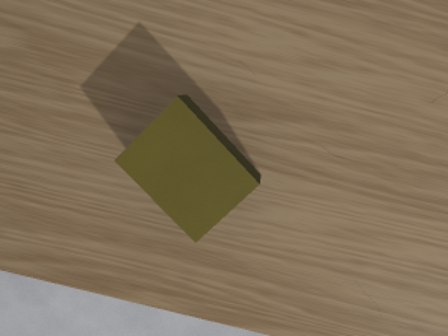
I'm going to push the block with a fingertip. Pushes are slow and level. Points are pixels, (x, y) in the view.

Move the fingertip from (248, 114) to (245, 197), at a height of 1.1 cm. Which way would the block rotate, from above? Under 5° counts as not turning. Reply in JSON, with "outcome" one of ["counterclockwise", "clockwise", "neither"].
{"outcome": "clockwise"}
